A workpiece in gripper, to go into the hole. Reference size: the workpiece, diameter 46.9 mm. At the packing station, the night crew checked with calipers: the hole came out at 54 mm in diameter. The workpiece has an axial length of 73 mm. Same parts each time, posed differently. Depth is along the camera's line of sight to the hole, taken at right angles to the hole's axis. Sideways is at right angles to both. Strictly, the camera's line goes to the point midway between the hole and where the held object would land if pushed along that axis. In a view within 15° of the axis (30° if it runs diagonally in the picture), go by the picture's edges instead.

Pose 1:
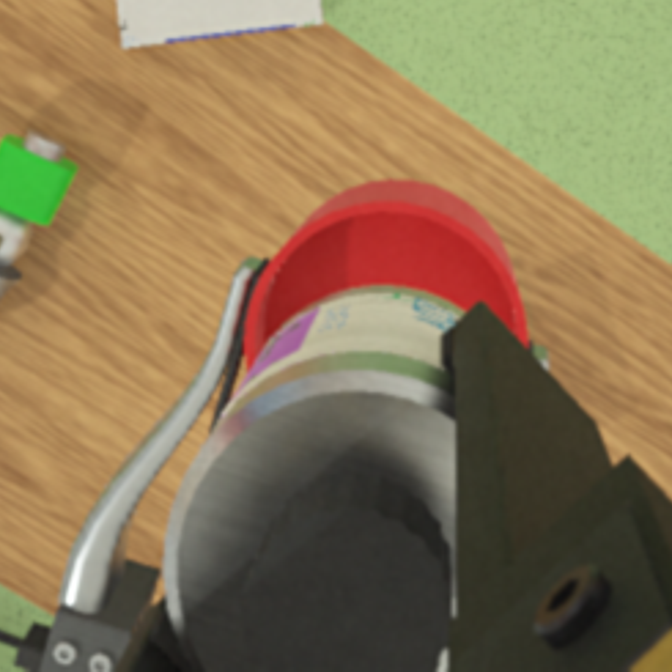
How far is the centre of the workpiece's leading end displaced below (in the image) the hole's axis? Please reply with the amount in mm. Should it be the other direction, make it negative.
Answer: 2

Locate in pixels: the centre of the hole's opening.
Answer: (386, 343)

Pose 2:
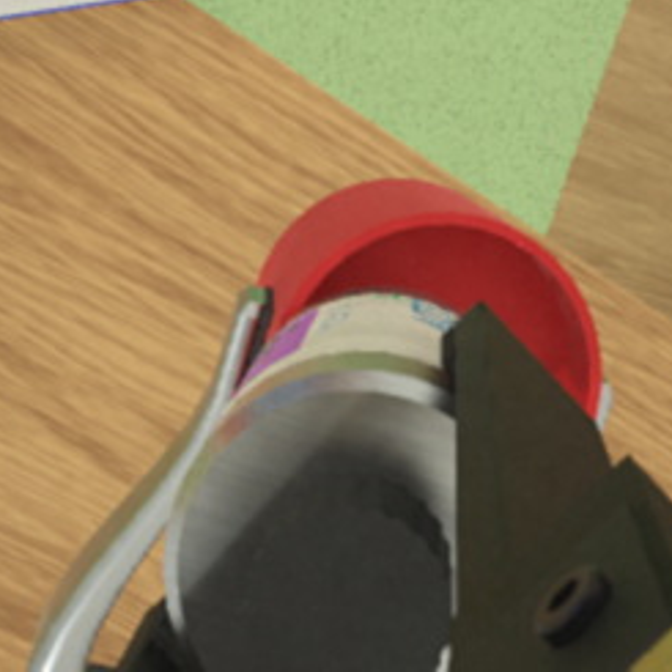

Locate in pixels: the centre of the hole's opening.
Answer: (438, 383)

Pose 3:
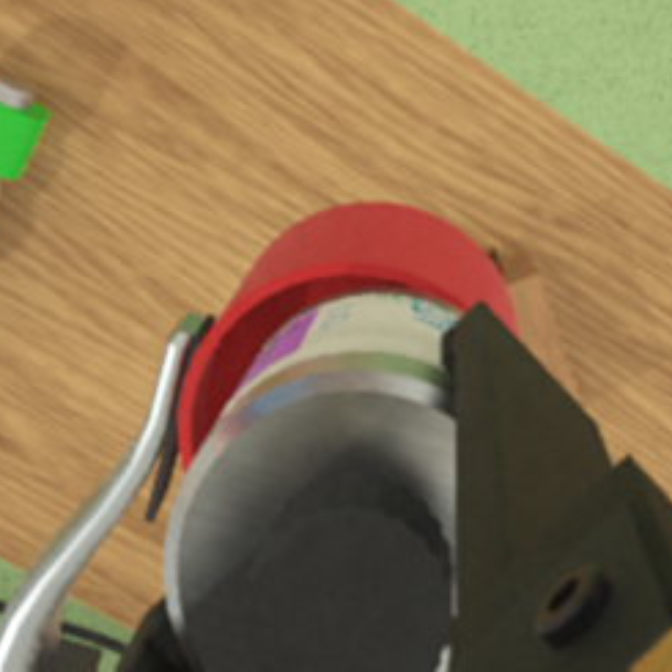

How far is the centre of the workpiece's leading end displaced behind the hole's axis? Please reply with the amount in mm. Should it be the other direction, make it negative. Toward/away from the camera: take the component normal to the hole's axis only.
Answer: -3

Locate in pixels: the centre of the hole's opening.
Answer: (351, 433)
